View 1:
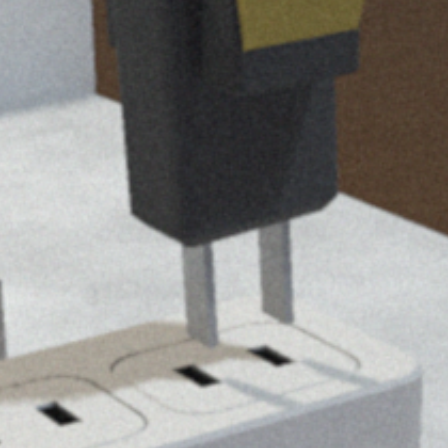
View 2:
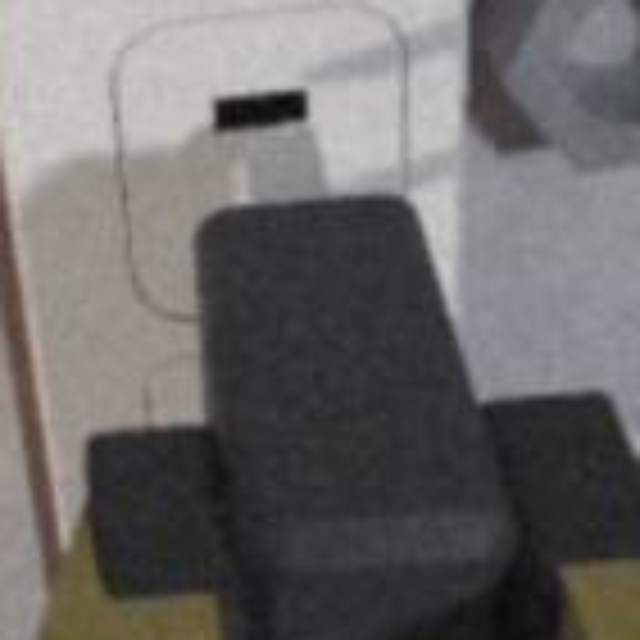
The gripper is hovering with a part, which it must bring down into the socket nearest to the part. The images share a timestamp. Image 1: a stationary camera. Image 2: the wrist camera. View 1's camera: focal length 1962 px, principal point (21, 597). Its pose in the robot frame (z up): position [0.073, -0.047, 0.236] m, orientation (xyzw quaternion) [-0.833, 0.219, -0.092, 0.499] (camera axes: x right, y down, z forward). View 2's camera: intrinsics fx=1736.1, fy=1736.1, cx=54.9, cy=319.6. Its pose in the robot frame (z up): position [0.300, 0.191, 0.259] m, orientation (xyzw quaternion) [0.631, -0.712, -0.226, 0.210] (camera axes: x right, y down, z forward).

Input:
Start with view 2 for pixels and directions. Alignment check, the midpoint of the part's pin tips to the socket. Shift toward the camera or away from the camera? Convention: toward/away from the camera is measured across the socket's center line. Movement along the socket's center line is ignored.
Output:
Away

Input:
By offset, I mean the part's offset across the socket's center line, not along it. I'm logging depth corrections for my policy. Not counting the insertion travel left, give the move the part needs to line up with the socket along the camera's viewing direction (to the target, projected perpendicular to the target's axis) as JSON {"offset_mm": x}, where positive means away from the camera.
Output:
{"offset_mm": 1}

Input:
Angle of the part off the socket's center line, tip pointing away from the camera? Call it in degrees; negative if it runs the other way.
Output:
-3

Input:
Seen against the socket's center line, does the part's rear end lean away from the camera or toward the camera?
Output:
Away

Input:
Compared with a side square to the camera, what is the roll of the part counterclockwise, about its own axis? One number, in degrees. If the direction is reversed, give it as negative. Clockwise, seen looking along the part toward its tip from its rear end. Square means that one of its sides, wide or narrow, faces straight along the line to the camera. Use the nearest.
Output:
-9

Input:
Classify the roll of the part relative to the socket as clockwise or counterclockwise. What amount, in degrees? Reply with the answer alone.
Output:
Clockwise, 1 degree
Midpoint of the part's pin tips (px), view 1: (240, 330)
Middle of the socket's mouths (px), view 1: (234, 365)
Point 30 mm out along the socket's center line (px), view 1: (231, 165)
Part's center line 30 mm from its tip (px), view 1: (229, 128)
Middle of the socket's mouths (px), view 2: (263, 171)
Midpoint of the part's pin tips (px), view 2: (278, 196)
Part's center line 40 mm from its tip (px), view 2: (346, 521)
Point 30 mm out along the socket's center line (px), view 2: (306, 374)
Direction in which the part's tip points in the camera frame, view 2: [-0.02, -0.63, 0.78]
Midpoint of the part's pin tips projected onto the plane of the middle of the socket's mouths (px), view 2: (271, 163)
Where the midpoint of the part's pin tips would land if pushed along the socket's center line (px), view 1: (241, 366)

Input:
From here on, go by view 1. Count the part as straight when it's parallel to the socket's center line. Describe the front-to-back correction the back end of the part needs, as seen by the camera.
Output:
Leaning away from the camera

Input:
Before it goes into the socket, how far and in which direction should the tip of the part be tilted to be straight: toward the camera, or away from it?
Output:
2° toward the camera
